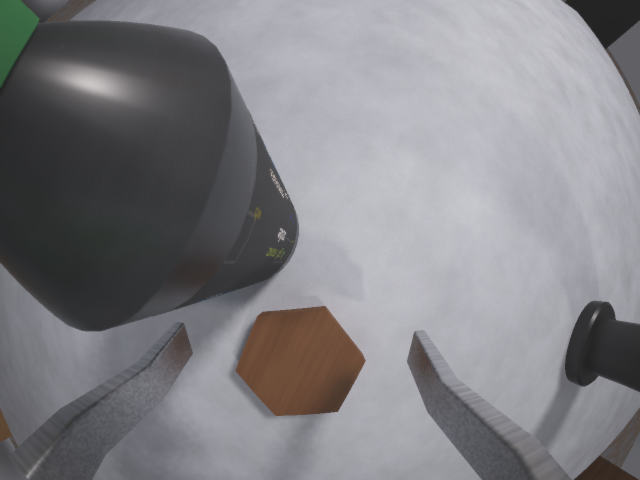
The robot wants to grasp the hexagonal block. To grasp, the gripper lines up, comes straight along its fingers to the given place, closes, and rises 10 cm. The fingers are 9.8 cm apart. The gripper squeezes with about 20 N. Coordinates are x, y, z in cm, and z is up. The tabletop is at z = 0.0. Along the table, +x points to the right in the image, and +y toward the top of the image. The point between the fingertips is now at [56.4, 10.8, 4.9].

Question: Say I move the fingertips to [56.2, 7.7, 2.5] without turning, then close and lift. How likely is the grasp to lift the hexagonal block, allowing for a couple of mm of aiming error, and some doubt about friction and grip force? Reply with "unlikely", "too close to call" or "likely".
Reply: unlikely

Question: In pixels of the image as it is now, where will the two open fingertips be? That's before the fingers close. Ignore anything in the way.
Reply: [211, 377] and [387, 384]

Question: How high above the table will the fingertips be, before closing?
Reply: 2.5 cm

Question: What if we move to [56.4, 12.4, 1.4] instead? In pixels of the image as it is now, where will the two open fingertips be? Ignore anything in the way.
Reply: [216, 295] and [390, 299]

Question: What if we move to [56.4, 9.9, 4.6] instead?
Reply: [193, 355] and [406, 364]

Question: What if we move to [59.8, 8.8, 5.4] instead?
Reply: [259, 392] and [474, 379]

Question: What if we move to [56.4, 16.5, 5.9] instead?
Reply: [176, 209] and [420, 210]

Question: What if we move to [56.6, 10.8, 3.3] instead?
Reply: [206, 331] and [402, 336]

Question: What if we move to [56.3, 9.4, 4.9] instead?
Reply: [189, 366] and [405, 376]

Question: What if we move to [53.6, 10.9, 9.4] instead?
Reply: [74, 352] and [363, 407]
